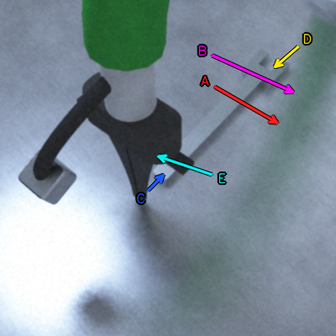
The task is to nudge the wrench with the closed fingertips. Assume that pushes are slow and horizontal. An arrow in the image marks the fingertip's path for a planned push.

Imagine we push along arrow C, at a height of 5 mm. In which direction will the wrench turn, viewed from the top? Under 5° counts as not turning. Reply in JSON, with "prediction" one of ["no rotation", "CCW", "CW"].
{"prediction": "no rotation"}
